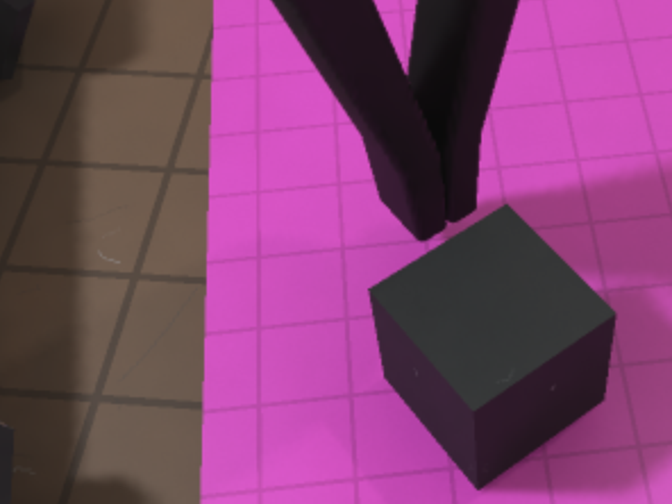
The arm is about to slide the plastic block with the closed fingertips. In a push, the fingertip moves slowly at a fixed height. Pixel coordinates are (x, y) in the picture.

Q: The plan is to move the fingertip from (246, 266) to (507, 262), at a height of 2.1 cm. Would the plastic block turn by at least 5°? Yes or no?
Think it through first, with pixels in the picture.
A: In the picture, it goes mostly right.
The center of mass is at (492, 347). Projected to the push's height, it's at (492, 329).
The push's line passes above the center of mass.
Pushing right, above the center of mass, turns it clockwise.
Answer: Yes
